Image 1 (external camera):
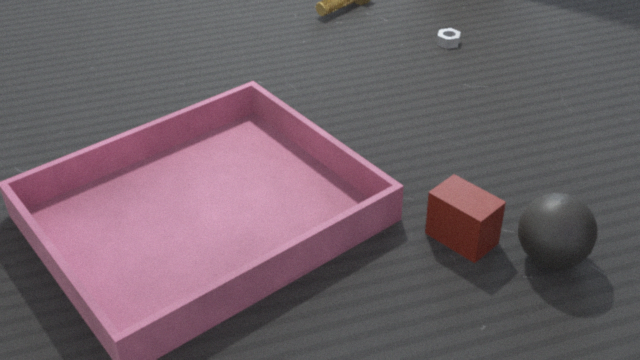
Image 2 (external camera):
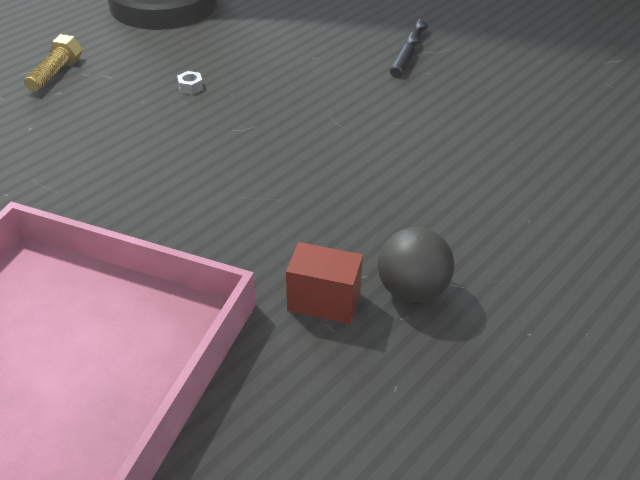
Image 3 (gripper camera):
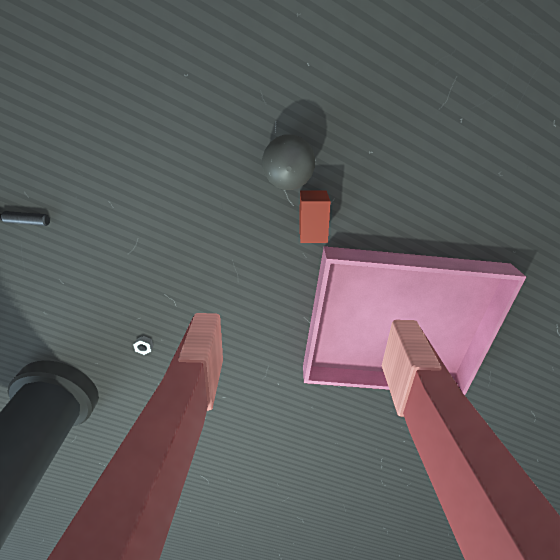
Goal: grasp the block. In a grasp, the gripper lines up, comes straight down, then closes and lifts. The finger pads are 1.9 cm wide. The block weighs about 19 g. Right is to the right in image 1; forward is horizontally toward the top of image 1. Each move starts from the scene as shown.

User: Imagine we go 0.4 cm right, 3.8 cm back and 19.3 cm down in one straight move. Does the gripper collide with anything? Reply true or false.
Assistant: true

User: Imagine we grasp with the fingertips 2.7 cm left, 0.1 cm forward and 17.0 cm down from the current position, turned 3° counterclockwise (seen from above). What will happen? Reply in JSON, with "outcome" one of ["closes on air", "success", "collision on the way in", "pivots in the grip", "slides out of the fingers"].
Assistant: {"outcome": "success"}

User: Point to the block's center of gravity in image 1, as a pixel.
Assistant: (464, 218)

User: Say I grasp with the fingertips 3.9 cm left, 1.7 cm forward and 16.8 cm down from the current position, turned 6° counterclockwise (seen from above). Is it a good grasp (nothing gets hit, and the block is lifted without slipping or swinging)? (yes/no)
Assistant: yes

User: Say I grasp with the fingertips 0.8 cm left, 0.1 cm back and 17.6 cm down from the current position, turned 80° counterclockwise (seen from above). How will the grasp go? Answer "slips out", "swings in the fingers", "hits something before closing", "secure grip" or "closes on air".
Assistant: hits something before closing

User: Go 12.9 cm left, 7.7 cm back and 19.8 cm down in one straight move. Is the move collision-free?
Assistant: No.

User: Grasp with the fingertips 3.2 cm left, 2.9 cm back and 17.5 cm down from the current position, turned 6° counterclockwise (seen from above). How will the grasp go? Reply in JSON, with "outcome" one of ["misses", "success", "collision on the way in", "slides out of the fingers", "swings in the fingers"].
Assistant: {"outcome": "collision on the way in"}

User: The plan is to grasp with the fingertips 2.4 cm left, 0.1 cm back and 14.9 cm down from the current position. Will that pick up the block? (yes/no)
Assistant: no

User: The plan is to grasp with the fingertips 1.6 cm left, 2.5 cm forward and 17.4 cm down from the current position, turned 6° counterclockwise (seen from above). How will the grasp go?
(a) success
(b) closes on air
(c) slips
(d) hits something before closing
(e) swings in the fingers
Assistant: d
